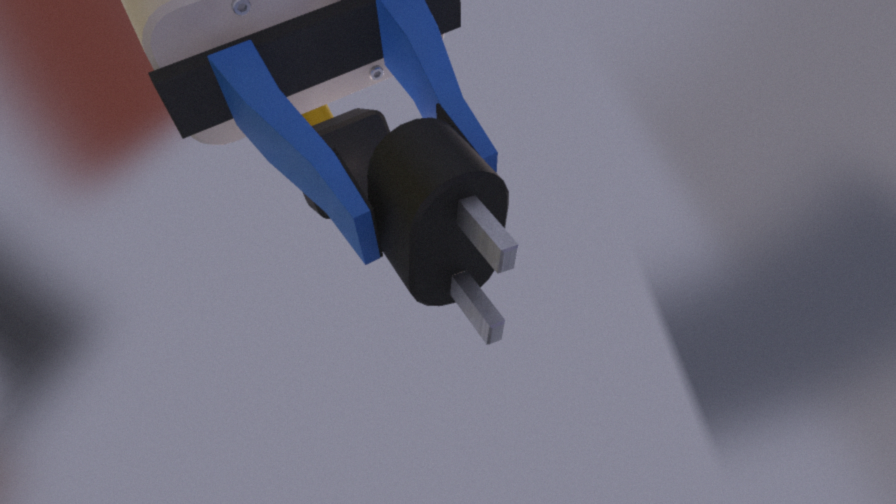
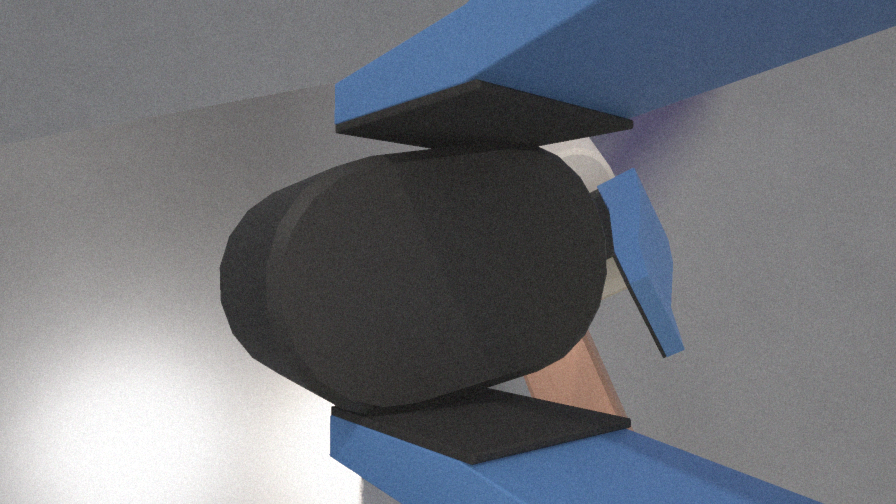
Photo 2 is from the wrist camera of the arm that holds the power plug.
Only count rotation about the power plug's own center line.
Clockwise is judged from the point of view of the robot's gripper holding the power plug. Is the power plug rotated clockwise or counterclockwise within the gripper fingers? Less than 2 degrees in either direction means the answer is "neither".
Counterclockwise
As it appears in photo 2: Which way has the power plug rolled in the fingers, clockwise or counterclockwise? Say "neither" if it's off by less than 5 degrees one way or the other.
Counterclockwise
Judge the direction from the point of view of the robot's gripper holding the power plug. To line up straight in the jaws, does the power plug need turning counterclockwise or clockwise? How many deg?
Clockwise, 11 degrees
